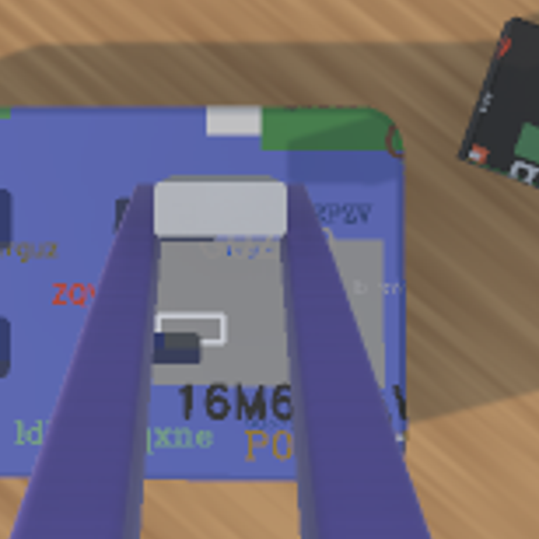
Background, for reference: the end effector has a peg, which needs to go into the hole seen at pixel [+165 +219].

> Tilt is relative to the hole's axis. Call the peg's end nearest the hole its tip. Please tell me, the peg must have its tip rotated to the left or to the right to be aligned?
To the right.
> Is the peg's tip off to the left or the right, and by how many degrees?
The left, 3.5°
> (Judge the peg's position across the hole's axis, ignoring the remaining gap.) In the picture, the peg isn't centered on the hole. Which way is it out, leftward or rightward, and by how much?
Rightward, 9.2 mm
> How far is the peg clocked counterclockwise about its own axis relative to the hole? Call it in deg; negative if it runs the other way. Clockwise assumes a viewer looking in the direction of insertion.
0.0
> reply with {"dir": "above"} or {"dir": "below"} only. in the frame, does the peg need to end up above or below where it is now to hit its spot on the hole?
{"dir": "below"}
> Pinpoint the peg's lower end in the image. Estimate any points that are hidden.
[220, 198]
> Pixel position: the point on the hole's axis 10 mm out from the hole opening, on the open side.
[158, 223]
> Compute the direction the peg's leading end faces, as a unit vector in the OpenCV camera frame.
[0.00, 0.09, 1.00]
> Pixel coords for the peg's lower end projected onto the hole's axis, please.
[156, 224]
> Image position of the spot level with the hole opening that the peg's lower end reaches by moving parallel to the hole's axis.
[225, 195]
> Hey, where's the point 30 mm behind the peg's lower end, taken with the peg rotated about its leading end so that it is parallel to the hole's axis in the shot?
[205, 206]
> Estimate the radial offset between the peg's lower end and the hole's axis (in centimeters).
0.99 cm
